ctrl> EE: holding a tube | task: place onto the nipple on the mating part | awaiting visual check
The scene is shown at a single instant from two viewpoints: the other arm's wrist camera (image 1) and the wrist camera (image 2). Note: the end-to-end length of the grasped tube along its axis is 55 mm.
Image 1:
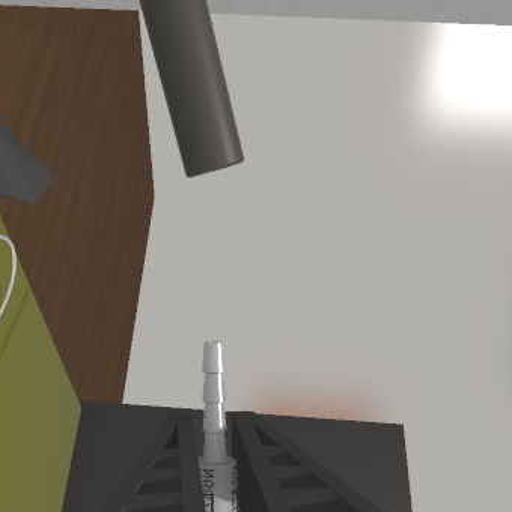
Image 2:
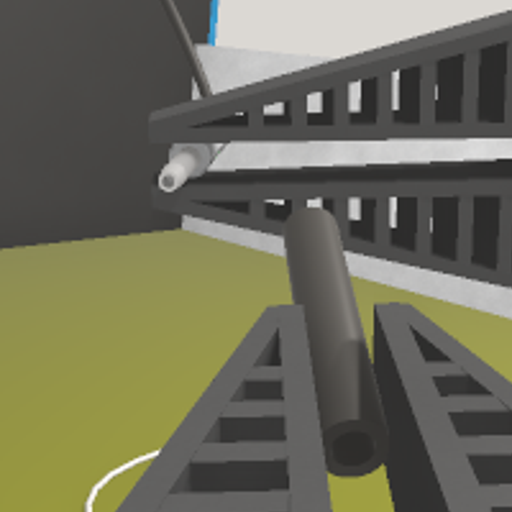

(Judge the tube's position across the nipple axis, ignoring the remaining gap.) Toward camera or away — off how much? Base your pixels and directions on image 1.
30.3 mm toward the camera.
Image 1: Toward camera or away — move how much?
30.3 mm away from the camera.
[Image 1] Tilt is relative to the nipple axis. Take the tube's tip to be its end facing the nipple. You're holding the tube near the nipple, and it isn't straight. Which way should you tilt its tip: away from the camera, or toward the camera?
toward
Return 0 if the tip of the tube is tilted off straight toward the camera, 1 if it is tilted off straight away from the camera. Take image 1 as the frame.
1
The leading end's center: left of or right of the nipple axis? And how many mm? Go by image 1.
0.7 mm right
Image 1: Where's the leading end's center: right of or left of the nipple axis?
right
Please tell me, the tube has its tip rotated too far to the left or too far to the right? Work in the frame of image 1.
Too far to the right.
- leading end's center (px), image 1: (215, 170)
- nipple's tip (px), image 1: (213, 342)
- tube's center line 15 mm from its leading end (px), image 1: (190, 69)
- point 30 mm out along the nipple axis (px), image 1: (212, 201)
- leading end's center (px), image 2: (310, 230)
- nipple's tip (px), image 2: (168, 181)
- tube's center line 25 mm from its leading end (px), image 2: (326, 312)
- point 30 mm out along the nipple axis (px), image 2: (136, 217)
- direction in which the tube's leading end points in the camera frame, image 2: [-0.08, -0.50, 0.86]
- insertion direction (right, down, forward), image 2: [0.06, -0.26, 0.96]
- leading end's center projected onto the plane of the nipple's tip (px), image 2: (316, 191)
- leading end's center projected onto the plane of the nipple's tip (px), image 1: (217, 360)
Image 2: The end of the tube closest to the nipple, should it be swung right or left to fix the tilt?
It should be swung right.
